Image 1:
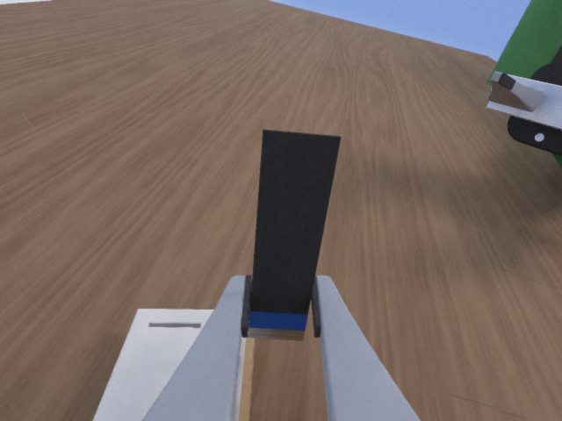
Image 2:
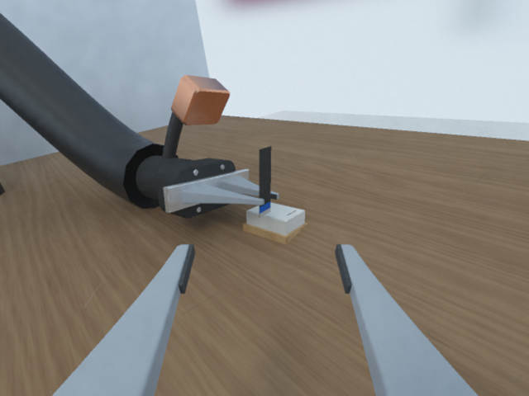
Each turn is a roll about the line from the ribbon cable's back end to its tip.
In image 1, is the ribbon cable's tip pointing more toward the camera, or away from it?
away
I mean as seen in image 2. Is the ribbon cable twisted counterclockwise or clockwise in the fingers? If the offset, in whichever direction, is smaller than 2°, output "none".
none
